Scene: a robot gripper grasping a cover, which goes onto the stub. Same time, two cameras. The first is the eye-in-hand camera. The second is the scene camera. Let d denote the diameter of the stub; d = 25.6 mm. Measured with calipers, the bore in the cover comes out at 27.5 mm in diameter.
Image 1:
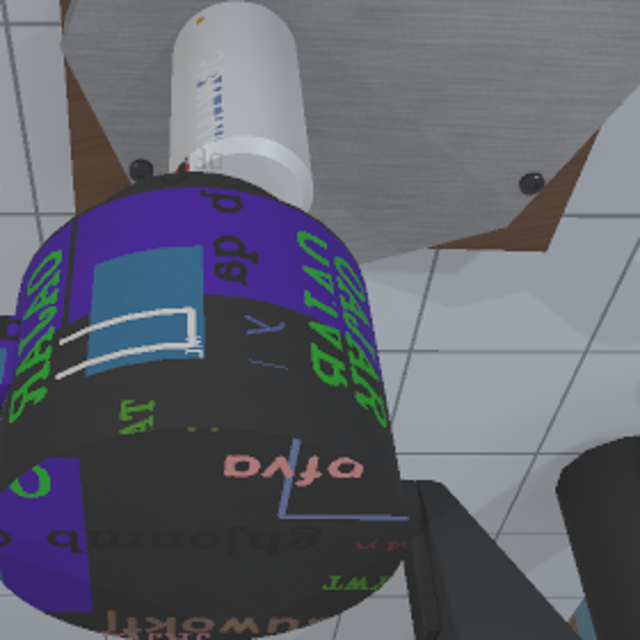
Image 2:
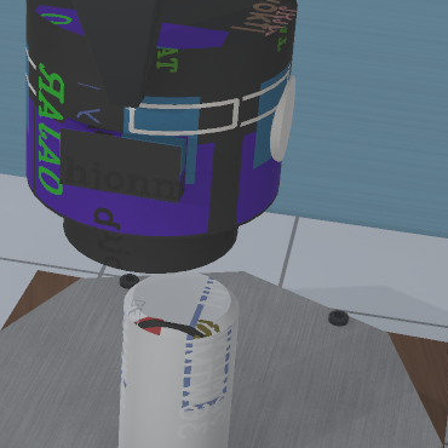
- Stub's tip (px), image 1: [241, 203]
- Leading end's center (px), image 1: [192, 264]
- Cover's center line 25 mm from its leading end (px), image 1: [193, 388]
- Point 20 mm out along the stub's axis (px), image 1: [245, 283]
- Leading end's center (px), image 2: [150, 227]
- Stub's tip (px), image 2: [182, 297]
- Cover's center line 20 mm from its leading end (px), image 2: [155, 141]
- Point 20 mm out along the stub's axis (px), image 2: [187, 219]
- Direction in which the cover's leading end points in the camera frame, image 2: [-0.06, 0.87, 0.48]
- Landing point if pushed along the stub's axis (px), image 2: [146, 314]
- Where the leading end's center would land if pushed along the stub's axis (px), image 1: [192, 175]

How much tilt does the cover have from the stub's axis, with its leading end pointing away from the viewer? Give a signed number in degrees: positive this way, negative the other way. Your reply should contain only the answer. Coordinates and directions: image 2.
-1

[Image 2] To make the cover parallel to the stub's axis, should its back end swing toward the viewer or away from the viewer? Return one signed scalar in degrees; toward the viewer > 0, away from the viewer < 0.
1

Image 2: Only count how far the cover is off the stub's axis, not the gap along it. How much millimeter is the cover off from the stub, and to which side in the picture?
7.5 mm to the left

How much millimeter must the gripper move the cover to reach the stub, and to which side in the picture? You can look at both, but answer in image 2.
7.5 mm to the right

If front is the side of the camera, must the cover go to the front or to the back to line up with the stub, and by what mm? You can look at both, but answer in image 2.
To the back, 7.4 mm.

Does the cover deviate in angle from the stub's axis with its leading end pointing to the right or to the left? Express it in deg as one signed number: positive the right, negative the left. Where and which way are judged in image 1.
-1
